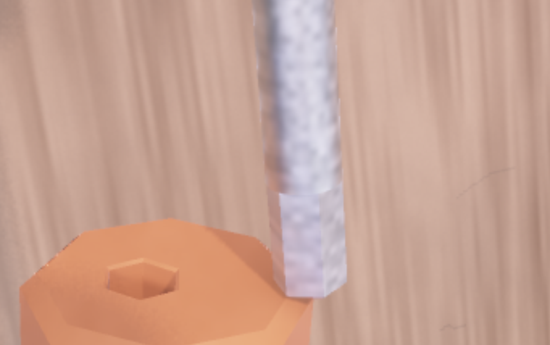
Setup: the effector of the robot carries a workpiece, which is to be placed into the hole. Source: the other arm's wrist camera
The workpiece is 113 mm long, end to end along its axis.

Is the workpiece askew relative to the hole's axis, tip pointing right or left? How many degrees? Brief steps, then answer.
Tip at [310, 284]
20 mm back along its center line: [297, 64]
If it were straight, that would be at [331, 65]
The difference has a component of 34.7 px left
At about 12.61 px/mm, that's 34.7 / 12.61 = 2.8 mm
Its tail end leans asin(2.8 / 20) = 8° that way, so its tip points right
=> right, 8°
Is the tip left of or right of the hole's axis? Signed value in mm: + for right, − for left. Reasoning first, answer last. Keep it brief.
Tip at [310, 284], hole at [142, 278]
Gap along the axis ≈ 0.5 mm
Pushed straight in, it lands at [309, 289]
Its miss has a component of 168.3 px right
Scale that way ≈ 11.59 px/mm
Offset = 168.3 / 11.59 = 14.5 mm
=> 14.5
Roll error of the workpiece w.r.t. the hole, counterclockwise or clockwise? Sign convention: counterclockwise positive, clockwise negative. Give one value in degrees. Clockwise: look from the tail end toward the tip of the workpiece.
16
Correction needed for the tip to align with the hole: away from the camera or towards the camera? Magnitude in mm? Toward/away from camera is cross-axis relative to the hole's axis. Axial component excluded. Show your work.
Tip at [310, 284], hole at [142, 278]
Gap along the axis ≈ 0.5 mm
Pushed straight in, it lands at [309, 289]
Its miss has a component of 1.0 px towards the camera
Scale that way ≈ 5.86 px/mm
Offset = 1.0 / 5.86 = 0.2 mm
=> away, 0.2 mm
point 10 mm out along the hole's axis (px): [144, 172]
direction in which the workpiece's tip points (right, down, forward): [0.07, 0.91, 0.40]
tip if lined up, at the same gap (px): [142, 273]
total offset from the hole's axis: 14.5 mm
